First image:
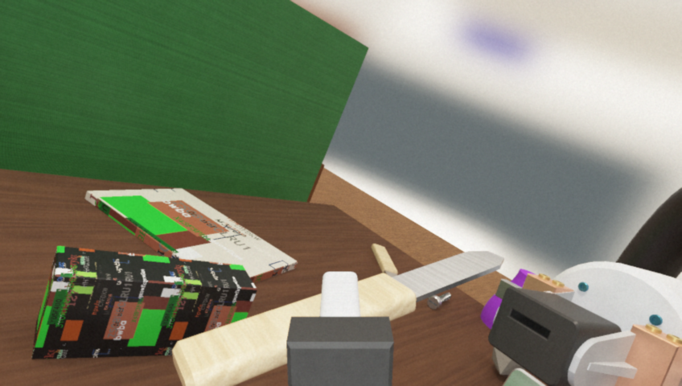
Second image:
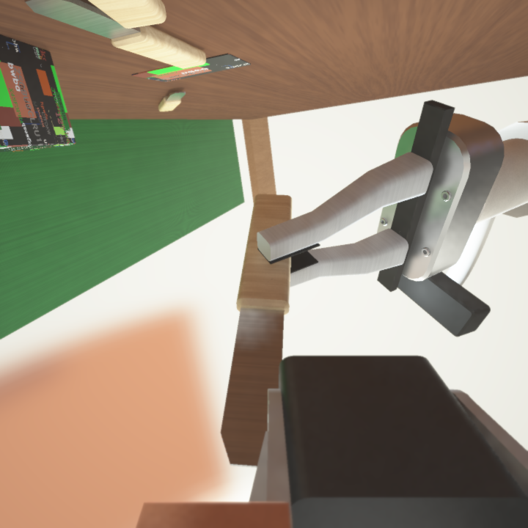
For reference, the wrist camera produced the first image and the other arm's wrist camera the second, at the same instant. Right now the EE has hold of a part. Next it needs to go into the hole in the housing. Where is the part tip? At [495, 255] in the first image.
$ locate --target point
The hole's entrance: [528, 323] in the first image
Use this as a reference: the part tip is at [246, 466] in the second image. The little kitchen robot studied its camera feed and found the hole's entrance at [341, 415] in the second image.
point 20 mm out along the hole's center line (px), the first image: [498, 320]
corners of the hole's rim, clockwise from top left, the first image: [511, 309], [549, 331], [546, 339], [509, 316]
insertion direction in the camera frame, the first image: [0.82, 0.22, 0.53]
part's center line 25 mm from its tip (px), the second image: [255, 383]
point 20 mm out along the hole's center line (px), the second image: [328, 365]
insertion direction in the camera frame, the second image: [0.00, 0.34, -0.94]
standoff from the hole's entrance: 3 mm
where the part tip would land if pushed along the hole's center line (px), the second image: [246, 477]
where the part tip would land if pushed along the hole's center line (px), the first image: [500, 256]
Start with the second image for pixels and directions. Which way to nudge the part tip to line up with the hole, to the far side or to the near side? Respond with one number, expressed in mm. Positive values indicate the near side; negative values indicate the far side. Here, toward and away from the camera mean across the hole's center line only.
18
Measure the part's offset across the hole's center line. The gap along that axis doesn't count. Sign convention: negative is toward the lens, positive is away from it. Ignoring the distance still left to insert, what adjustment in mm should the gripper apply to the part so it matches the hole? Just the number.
-18
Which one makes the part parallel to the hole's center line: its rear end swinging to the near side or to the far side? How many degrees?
21° to the far side
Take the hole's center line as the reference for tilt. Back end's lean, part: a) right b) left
a
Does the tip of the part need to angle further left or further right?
Further right
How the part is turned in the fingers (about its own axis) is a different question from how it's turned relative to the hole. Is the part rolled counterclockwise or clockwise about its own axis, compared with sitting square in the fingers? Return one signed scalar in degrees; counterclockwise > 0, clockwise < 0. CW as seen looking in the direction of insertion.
1
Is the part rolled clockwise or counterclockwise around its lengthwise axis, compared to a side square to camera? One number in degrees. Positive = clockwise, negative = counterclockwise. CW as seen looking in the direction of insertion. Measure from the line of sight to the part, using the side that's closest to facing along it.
4
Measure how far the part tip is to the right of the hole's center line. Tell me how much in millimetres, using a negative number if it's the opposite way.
-25
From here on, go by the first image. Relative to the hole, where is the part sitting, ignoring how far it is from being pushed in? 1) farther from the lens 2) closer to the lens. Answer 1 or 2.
1
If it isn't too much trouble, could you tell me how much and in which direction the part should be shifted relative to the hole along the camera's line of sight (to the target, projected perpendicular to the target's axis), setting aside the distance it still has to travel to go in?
16 mm toward the camera
